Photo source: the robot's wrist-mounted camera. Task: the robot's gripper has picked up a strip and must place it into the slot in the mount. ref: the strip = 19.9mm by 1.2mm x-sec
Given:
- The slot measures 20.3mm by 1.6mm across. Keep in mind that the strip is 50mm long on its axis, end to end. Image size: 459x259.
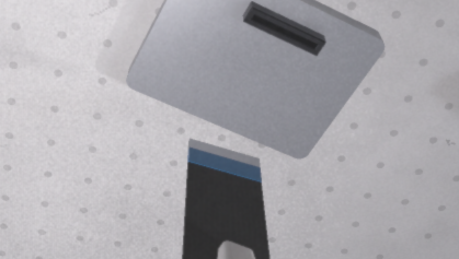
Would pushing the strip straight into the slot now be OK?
No. Swing the strip's tail end 2° farther from the camera, pivoting on its tip. Turn it 7° clockwise, as seen from its tail end. Move the strip 19 mm right and 23 mm closer to the camera. Then slide it straight in.
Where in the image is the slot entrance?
(285, 32)
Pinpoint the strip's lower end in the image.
(224, 150)
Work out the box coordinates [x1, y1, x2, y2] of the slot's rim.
[251, 15, 317, 49]
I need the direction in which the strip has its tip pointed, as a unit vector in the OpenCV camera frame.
[-0.02, -0.44, 0.90]
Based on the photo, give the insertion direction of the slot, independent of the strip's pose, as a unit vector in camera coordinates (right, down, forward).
[0.00, -0.48, 0.88]
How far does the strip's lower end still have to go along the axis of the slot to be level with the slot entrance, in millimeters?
21 mm
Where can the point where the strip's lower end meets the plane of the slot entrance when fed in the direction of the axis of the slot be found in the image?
(224, 106)
